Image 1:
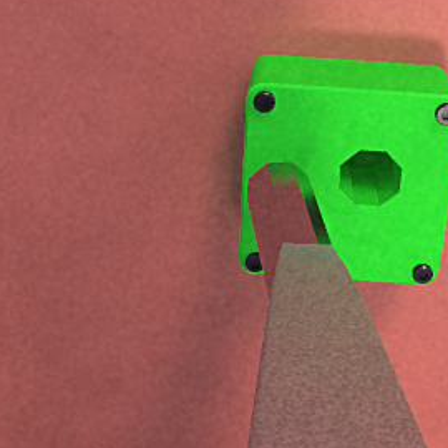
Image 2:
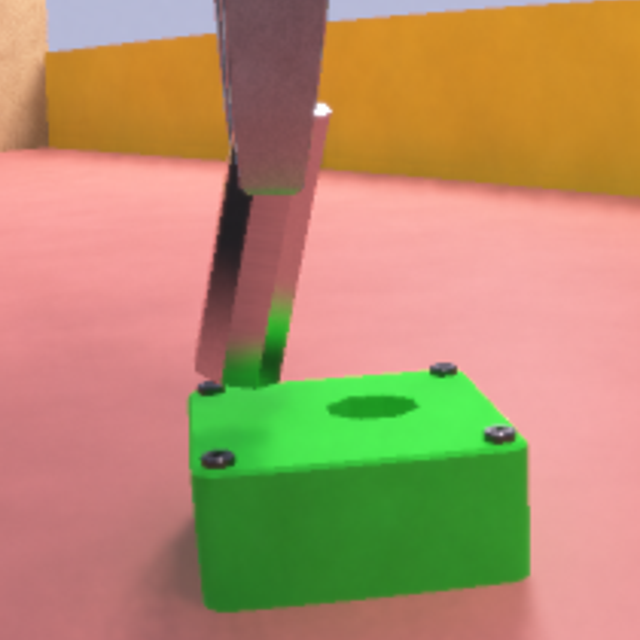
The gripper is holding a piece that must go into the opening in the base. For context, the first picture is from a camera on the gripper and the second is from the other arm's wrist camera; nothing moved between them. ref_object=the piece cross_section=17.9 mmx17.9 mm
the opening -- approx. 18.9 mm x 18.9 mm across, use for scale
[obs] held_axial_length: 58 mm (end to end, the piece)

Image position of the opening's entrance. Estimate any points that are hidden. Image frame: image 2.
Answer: (372, 406)
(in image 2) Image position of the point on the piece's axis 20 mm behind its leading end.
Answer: (251, 281)
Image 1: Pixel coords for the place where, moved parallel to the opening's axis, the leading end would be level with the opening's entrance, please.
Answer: (278, 171)
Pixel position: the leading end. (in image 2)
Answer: (236, 370)
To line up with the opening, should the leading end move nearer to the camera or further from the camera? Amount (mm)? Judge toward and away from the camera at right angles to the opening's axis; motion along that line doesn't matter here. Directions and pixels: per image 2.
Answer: 2 mm further
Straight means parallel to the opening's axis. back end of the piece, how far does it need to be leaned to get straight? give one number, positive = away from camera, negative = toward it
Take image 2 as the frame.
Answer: +8°
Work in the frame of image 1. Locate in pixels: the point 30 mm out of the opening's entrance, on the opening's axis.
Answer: (379, 230)
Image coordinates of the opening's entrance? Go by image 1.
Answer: (370, 179)
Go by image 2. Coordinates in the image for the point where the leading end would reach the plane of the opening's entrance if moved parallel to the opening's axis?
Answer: (239, 416)
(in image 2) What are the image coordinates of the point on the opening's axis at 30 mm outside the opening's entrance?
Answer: (365, 267)
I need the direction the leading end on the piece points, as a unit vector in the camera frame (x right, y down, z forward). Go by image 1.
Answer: [-0.18, -0.50, 0.85]
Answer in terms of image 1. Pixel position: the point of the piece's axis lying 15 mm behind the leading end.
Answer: (286, 220)
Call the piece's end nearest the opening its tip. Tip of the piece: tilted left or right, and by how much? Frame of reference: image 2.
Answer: Left by 13°
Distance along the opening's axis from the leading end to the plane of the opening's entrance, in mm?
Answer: 10 mm
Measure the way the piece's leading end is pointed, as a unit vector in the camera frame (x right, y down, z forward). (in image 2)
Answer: [-0.22, 0.93, 0.28]
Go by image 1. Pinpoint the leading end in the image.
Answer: (277, 187)
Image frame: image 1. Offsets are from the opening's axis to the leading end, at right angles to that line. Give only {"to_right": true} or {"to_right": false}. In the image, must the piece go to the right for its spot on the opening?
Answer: {"to_right": true}
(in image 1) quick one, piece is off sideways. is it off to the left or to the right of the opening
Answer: to the left
